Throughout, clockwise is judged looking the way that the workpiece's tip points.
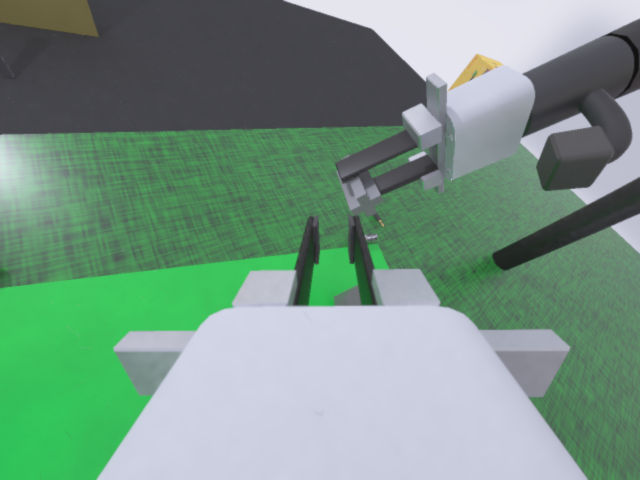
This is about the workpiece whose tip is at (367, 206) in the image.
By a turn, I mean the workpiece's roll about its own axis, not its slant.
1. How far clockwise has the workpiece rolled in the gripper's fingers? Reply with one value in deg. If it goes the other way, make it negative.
6
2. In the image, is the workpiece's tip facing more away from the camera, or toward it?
toward
